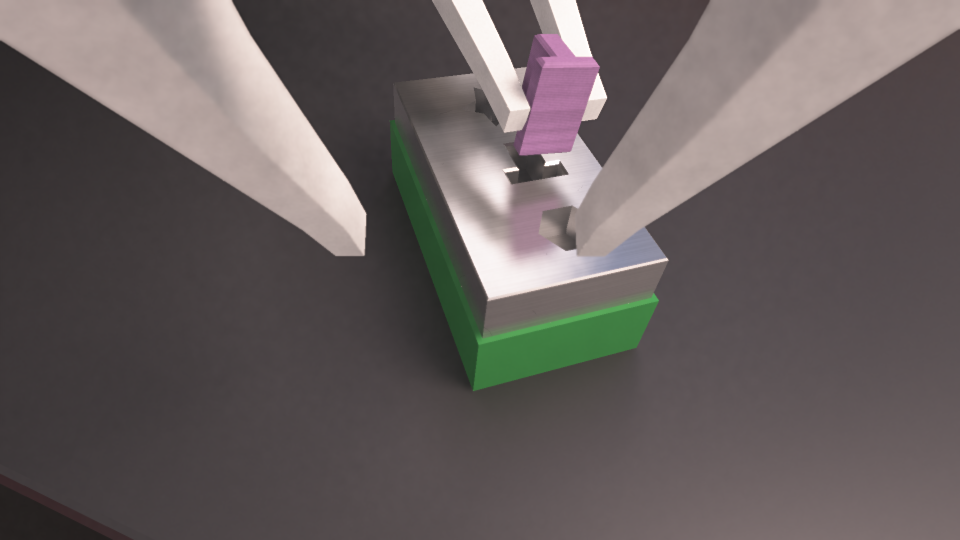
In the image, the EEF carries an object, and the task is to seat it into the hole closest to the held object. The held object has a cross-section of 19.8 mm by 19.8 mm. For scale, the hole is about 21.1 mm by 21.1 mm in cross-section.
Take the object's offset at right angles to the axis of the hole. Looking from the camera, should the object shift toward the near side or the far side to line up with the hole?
Far side

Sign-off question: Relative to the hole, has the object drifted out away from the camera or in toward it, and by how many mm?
In toward the camera, 1.1 mm

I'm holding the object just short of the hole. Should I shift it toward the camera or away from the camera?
I should shift it away from the camera.

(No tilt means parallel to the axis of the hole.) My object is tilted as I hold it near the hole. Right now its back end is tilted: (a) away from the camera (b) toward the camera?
a

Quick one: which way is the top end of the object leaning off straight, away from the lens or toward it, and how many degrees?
Away from the lens, 2°

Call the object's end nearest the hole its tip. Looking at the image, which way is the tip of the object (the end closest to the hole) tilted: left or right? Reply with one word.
left

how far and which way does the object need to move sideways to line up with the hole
0.7 mm left

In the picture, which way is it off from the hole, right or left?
right
